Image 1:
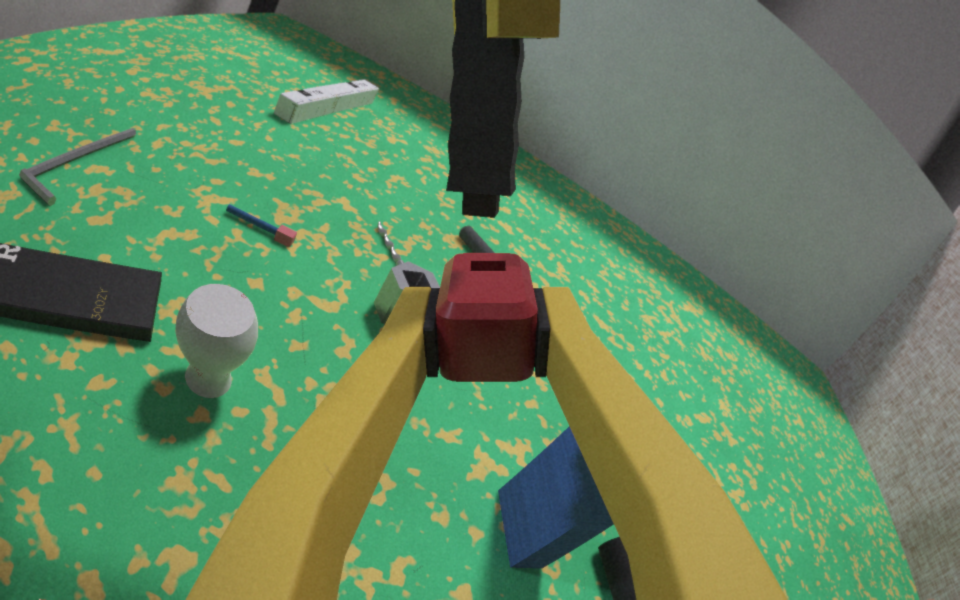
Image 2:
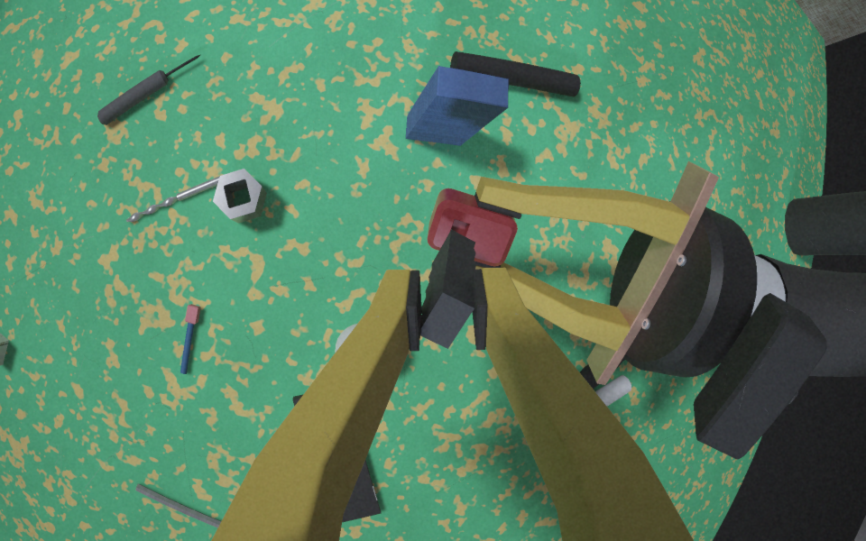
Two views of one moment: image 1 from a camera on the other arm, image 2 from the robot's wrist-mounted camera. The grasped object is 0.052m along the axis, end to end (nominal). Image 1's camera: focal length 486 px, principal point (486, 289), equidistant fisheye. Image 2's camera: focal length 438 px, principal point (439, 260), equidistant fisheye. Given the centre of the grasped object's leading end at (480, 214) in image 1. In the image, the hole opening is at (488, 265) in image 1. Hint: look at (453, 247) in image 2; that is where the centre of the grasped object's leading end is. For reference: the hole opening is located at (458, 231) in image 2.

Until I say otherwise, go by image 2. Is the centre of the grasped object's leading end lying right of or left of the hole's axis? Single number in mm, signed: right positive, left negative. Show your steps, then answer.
Leading end at (453, 247), hole at (458, 231)
Gap along the axis ≈ 12.1 mm
Pushed straight in, it lands at (453, 234)
Its miss has a component of 5.1 px left
Scale that way ≈ 2.69 px/mm
Offset = 5.1 / 2.69 = 1.9 mm
So: -1.9

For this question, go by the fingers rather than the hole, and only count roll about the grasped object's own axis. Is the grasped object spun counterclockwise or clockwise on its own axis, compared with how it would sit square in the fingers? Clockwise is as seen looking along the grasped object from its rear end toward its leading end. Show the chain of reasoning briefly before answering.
Across its leading end, its midline runs from (447, 244) to (460, 251)
Square in the fingers, that would run from (446, 247) to (461, 247)
So it's rolled about 29° clockwise
So: clockwise

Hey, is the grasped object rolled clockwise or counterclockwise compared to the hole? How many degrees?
10° clockwise

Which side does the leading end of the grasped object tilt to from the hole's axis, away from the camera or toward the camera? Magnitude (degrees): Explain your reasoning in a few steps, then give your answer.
If it were straight, the grasped object would be seen about 24° from end-on
It's seen about 20° from end-on
Its rear end leans 24 - 20 = 4° toward the camera, so its leading end points away from the camera
So: 4° away

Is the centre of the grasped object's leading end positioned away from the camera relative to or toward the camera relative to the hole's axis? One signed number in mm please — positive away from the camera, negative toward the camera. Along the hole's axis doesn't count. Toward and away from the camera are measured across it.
1.1

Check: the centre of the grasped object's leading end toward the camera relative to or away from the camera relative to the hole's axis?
away

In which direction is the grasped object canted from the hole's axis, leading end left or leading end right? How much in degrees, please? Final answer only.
2° right
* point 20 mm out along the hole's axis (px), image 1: (488, 181)
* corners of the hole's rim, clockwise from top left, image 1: (470, 260), (505, 260), (506, 270), (470, 270)
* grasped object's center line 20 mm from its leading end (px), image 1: (485, 126)
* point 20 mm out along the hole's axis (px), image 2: (459, 254)
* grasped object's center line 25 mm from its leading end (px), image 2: (450, 276)
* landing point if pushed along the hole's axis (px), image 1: (480, 263)

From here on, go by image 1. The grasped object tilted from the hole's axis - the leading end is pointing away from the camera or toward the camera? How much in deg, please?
4° toward

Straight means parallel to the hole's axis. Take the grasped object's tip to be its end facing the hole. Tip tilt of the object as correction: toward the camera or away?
As correction, the tip should be tilted 4° away from the camera.

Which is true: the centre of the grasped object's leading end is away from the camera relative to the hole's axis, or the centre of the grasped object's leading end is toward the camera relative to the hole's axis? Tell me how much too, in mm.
1.4 mm away

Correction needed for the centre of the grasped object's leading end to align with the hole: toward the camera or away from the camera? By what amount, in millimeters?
1.4 mm toward
